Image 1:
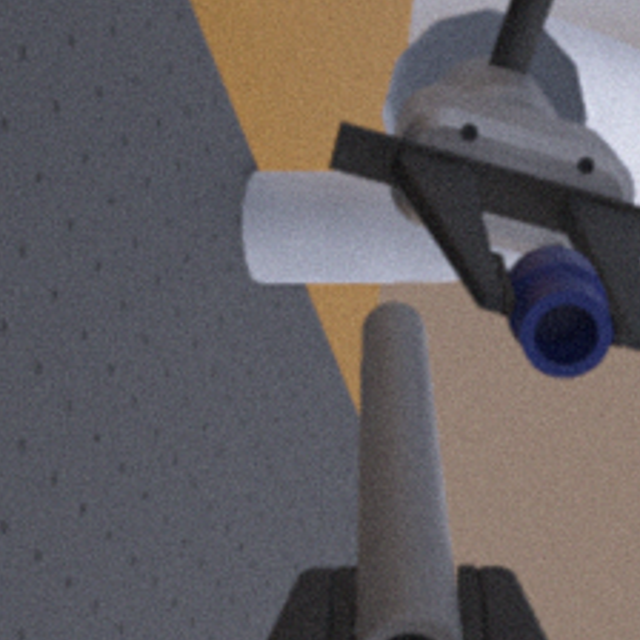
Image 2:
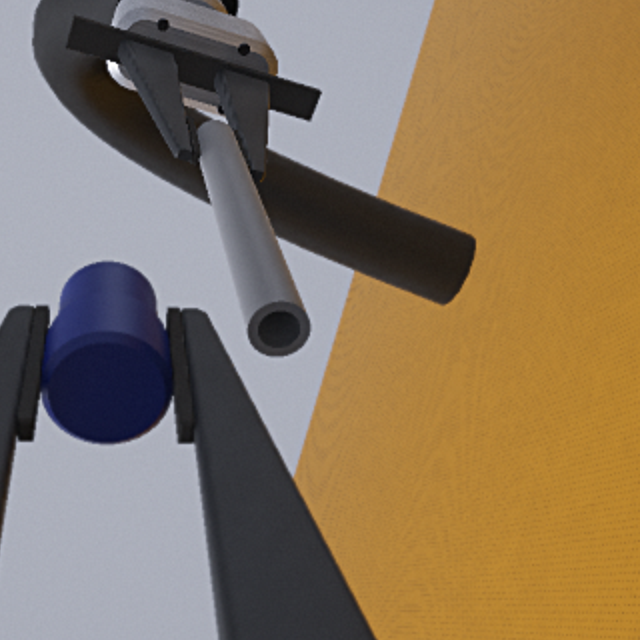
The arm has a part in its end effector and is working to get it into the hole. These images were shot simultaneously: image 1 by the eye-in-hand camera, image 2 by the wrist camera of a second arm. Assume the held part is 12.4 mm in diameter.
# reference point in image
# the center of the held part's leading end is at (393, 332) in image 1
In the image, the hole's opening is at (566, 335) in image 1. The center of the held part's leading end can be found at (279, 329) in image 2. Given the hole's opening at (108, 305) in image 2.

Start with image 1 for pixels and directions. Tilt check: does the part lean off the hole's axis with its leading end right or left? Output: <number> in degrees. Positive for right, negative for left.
-0.7

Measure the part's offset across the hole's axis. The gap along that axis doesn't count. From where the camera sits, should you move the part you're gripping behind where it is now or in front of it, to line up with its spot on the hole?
Behind

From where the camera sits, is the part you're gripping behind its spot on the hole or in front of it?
In front

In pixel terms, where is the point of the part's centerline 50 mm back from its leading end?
(398, 428)

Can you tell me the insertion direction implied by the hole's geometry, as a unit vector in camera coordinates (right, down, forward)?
[-0.04, -0.39, 0.92]

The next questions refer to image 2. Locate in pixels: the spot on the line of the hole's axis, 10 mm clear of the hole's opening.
(108, 281)

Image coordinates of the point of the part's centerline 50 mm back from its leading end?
(244, 229)

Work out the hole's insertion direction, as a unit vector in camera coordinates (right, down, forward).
[0.00, 0.40, -0.92]

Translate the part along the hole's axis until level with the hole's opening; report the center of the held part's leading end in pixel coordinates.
(282, 341)

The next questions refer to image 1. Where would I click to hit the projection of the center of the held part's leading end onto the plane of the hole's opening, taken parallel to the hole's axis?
(393, 325)

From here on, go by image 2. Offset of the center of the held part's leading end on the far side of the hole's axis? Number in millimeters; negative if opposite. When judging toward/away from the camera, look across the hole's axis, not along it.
13.3

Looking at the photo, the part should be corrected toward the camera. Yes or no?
Yes
